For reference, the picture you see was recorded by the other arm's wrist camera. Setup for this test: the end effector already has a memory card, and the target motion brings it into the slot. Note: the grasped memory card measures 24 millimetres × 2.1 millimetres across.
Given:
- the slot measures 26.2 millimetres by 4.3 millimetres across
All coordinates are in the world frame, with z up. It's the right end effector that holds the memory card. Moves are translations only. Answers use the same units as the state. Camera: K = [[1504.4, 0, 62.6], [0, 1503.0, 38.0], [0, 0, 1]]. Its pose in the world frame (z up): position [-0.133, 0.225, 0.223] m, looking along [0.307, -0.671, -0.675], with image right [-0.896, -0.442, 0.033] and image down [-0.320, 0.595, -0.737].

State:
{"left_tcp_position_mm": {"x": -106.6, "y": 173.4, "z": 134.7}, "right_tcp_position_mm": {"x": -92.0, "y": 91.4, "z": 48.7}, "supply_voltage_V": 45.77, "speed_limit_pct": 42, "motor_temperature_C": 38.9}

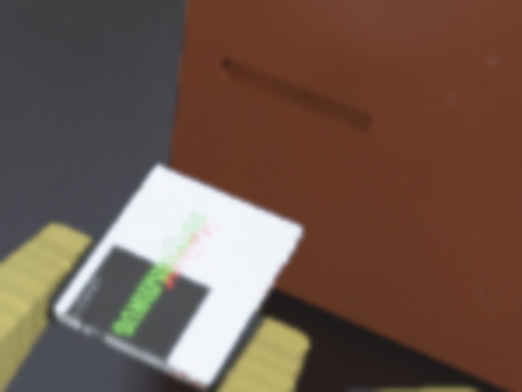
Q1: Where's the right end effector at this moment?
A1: {"x": -92.0, "y": 91.4, "z": 48.7}

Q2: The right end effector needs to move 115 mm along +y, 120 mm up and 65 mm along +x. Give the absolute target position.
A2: {"x": -27.0, "y": 206.4, "z": 168.7}

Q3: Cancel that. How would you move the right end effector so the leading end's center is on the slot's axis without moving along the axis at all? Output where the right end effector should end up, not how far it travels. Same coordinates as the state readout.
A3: {"x": -91.9, "y": 91.4, "z": 48.6}
